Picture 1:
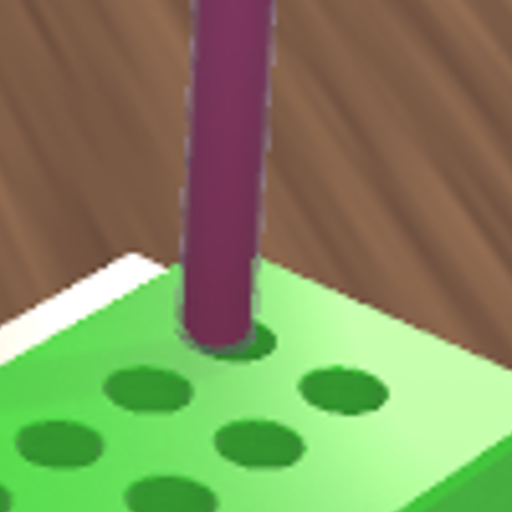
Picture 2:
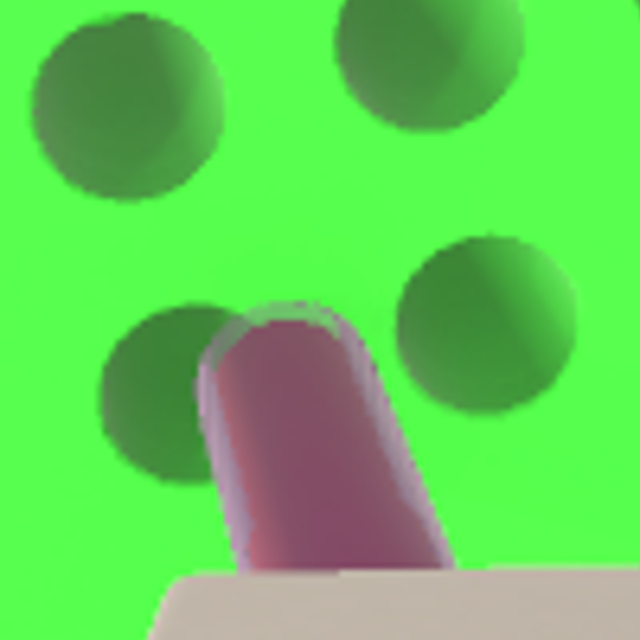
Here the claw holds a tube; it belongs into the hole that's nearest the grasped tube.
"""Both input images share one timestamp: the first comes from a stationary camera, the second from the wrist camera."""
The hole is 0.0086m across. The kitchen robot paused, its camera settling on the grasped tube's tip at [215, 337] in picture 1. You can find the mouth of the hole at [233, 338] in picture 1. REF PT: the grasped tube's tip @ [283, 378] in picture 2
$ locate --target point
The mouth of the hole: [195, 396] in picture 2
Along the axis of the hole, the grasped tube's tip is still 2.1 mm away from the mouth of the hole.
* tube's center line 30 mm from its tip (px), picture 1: [230, 73]
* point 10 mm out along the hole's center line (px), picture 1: [240, 254]
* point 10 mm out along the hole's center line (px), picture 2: [216, 475]
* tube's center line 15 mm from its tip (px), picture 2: [327, 513]
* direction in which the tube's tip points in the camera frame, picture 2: [-0.15, -0.26, 0.96]
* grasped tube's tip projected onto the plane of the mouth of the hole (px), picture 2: [278, 362]
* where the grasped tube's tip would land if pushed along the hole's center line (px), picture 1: [213, 355]
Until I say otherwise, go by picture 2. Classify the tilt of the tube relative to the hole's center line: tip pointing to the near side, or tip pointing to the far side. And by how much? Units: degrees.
near side, 2°
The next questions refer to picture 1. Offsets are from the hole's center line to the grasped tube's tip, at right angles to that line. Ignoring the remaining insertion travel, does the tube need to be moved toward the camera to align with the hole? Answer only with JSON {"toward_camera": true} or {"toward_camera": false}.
{"toward_camera": false}
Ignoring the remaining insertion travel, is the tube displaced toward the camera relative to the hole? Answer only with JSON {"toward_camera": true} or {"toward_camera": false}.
{"toward_camera": true}
